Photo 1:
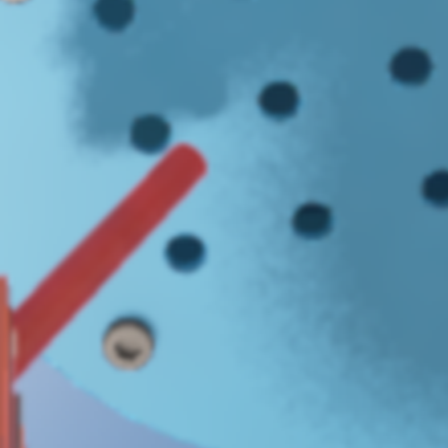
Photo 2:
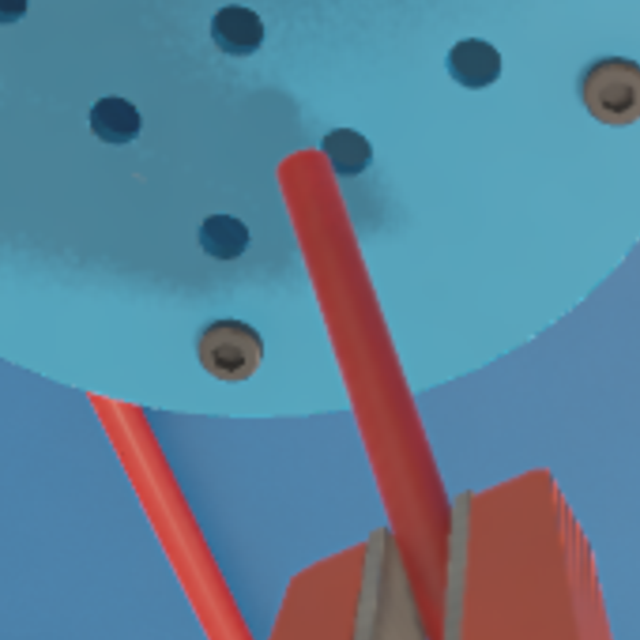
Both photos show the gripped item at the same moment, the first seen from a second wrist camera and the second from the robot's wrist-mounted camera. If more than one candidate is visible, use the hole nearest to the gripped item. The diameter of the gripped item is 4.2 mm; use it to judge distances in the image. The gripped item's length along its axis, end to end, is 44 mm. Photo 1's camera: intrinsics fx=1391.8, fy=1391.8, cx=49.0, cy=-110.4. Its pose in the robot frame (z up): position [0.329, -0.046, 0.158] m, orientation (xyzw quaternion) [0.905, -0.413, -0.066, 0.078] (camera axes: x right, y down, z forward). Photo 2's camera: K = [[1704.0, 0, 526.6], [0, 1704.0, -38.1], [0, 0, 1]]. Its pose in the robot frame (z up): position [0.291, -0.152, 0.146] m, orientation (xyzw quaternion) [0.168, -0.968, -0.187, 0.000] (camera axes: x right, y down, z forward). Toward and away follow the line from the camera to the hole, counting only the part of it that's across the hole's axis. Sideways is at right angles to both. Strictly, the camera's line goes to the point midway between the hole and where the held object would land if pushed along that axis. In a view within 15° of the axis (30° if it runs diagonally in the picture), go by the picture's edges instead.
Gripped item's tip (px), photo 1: (188, 161)
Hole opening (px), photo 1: (150, 134)
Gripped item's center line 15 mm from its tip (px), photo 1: (105, 248)
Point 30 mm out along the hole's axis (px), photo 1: (157, 270)
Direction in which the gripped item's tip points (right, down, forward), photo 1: [0.56, -0.37, 0.74]
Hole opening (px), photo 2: (345, 153)
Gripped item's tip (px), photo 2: (302, 167)
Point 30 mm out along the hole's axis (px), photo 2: (271, 366)
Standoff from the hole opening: 8 mm
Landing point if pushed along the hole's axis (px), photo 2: (321, 119)
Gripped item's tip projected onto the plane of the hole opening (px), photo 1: (185, 130)
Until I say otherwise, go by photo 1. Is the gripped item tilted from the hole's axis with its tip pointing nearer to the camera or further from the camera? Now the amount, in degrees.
12° nearer
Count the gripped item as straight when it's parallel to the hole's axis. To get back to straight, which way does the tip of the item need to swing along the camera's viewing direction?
Away from the camera
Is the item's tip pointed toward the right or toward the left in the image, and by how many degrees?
Toward the right, 33°
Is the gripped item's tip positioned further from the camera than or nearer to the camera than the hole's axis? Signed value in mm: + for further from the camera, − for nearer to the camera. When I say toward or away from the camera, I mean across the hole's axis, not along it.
0
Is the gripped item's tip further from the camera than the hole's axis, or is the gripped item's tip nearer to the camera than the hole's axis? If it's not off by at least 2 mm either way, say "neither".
neither
